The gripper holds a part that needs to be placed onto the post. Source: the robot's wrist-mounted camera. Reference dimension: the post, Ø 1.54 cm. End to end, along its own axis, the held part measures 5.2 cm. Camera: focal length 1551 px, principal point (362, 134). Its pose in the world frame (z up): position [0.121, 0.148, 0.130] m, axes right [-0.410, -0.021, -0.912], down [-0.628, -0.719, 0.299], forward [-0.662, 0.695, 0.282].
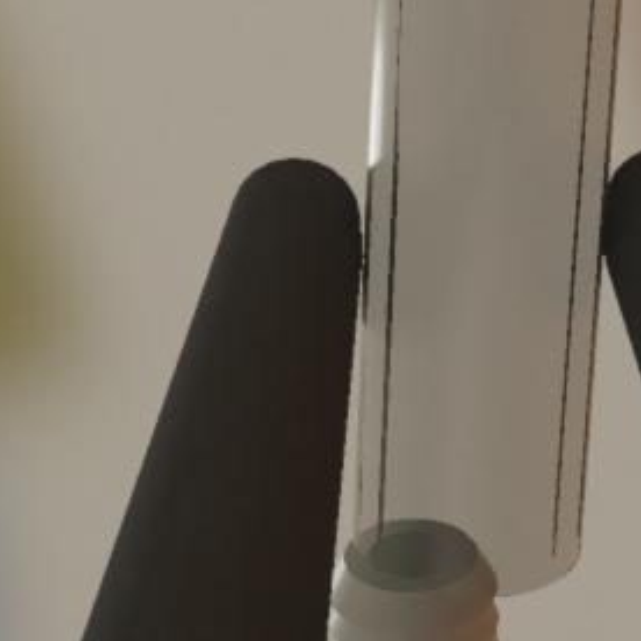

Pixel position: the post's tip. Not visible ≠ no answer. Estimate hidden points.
(410, 553)

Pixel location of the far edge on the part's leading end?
(461, 489)

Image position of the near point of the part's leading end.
(471, 599)

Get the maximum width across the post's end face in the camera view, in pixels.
134 px

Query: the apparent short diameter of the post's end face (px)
73 px

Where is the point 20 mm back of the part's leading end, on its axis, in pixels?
(478, 328)

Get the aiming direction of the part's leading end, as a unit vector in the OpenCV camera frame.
[-0.04, 0.97, 0.23]

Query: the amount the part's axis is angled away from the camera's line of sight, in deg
62.4°

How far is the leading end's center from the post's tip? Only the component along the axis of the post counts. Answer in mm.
1.2 mm

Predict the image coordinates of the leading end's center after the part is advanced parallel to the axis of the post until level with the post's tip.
(466, 552)

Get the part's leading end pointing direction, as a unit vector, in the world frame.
[-0.75, -0.54, 0.39]

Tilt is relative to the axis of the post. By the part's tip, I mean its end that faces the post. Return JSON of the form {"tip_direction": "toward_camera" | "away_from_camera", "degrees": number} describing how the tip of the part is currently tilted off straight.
{"tip_direction": "toward_camera", "degrees": 3.7}

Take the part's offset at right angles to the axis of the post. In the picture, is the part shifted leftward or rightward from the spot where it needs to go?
It's shifted rightward.

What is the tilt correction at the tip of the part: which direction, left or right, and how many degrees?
Right, 4.9°

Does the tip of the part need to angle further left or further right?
Further right

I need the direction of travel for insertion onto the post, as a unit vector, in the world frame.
[-0.81, -0.49, 0.32]

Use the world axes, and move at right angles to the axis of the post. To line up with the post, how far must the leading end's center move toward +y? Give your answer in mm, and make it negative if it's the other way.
0.1
